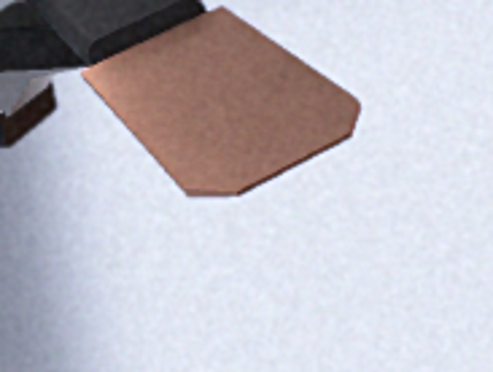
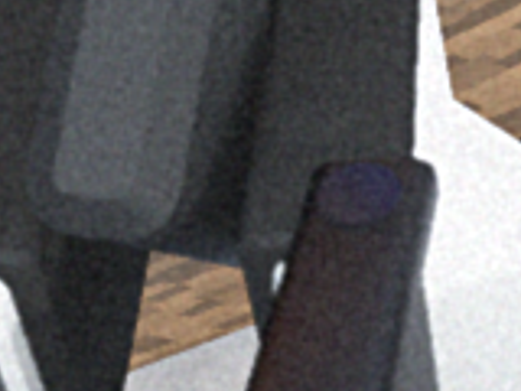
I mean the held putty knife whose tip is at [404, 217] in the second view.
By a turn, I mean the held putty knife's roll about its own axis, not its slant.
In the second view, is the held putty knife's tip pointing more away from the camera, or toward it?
Away
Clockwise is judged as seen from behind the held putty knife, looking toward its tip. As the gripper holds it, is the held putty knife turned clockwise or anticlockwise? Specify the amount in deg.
Clockwise, 11°
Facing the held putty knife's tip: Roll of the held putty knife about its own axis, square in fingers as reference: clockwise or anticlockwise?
Anticlockwise
